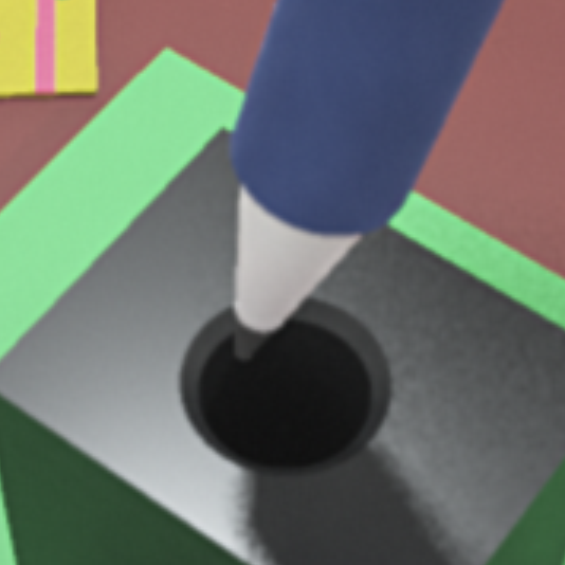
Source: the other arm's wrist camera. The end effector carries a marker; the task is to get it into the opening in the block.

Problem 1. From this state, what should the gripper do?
Tilt the marker's rear end 11.7° left, pivoting on its bottom. Shift the marker 3.1 mm right. Then push it straight in.
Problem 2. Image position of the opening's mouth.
[285, 382]
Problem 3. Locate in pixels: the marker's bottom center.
[242, 352]
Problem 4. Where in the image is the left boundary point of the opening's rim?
[197, 378]
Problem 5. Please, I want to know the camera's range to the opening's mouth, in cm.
13.6 cm
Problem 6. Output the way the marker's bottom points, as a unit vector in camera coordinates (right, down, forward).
[-0.20, 0.53, 0.82]
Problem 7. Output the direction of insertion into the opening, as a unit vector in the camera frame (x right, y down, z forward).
[0.00, 0.54, 0.84]
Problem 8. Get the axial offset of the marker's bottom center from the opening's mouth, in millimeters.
3.3 mm
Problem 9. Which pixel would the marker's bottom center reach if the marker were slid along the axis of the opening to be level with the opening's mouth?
[241, 377]
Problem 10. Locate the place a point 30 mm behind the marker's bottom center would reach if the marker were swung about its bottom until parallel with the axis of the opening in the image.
[249, 66]
